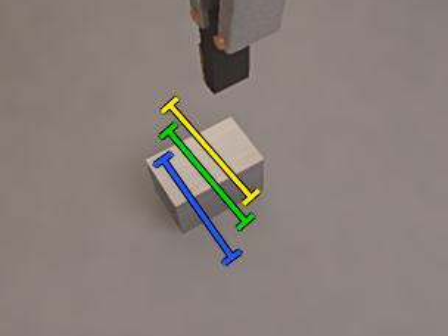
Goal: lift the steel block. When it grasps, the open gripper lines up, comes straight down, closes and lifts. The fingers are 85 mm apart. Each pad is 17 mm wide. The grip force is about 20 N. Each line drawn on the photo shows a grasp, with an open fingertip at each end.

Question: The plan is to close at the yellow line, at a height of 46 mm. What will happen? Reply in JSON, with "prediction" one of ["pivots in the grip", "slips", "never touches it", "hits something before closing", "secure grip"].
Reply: {"prediction": "never touches it"}
